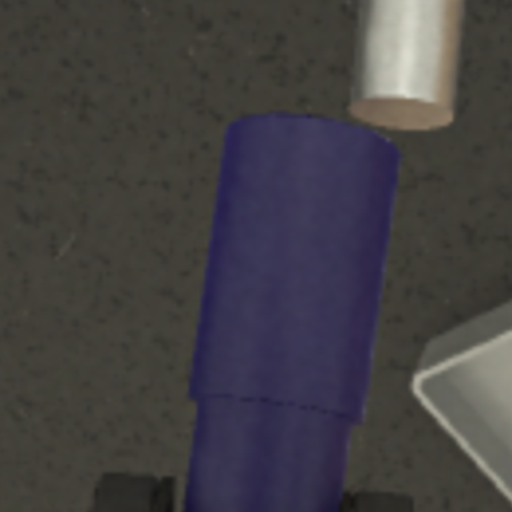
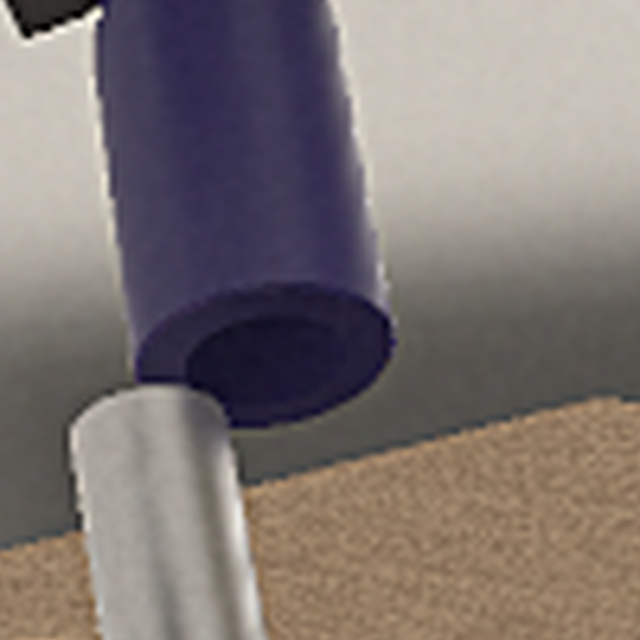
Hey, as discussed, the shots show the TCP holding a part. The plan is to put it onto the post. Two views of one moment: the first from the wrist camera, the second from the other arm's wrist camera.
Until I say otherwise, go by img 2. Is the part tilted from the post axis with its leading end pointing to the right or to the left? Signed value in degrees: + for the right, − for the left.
-2.0

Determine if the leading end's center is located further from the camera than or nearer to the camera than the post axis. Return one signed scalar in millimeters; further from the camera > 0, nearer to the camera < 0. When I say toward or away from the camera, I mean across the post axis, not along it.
-0.5

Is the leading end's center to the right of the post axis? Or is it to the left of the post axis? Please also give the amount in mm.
Right, 7.6 mm
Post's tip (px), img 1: x=401, y=113
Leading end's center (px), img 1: x=313, y=141
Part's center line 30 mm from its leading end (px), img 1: x=267, y=473
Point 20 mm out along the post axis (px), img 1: x=379, y=337
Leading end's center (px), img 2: x=265, y=362
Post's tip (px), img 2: x=148, y=430
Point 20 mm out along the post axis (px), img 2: x=102, y=163
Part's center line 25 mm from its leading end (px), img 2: x=213, y=33
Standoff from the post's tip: 2.9 mm
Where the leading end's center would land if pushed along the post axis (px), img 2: x=274, y=403
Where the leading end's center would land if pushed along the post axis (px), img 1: x=316, y=109

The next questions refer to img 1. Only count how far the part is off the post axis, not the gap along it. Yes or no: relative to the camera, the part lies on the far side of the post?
Yes

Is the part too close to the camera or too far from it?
Too far

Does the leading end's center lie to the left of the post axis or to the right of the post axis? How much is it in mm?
Left, 7.5 mm

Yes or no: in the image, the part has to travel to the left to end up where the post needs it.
No
